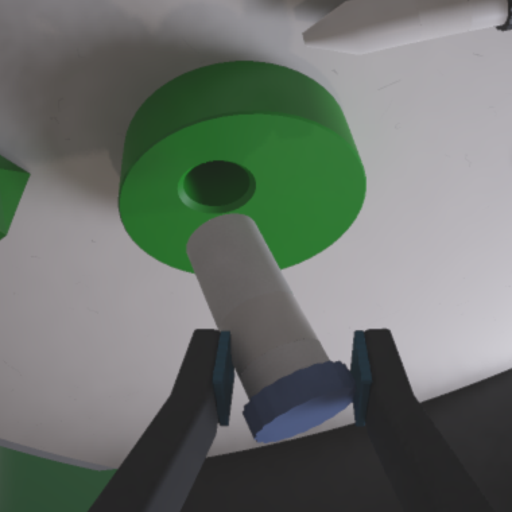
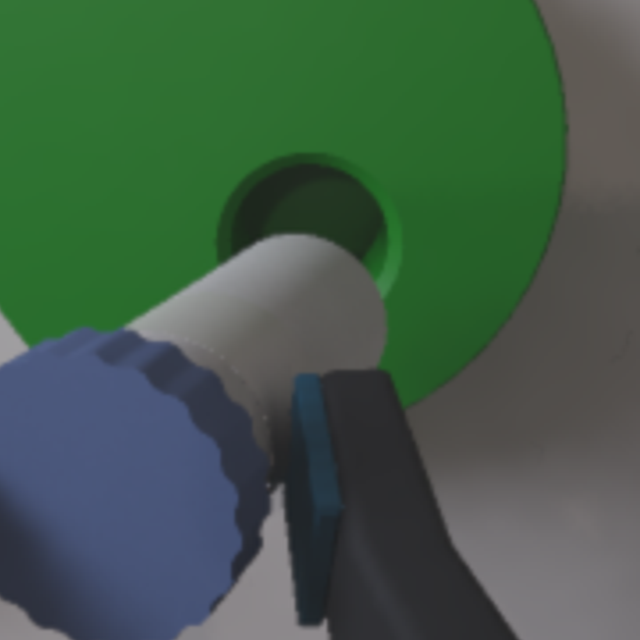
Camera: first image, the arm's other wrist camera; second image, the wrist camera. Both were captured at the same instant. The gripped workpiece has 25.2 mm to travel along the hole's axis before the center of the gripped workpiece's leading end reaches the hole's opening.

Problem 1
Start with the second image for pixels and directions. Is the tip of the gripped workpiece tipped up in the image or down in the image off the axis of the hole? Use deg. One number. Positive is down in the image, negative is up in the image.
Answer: -1
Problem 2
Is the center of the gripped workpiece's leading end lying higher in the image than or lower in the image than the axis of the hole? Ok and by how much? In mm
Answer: Lower, 5 mm
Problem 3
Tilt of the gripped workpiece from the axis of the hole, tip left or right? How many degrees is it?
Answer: Right, 16°
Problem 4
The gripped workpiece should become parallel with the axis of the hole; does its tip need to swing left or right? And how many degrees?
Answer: Left, 16°
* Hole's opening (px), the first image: [216, 188]
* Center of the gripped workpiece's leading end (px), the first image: [221, 238]
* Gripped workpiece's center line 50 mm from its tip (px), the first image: [287, 376]
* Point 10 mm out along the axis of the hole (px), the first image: [218, 210]
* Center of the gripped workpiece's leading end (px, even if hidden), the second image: [301, 319]
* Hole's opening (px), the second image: [309, 244]
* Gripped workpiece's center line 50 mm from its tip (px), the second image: [142, 458]
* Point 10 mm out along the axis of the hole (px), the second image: [307, 259]
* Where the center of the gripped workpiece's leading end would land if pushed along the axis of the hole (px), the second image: [306, 274]
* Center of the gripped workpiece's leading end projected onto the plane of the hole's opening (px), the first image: [216, 179]
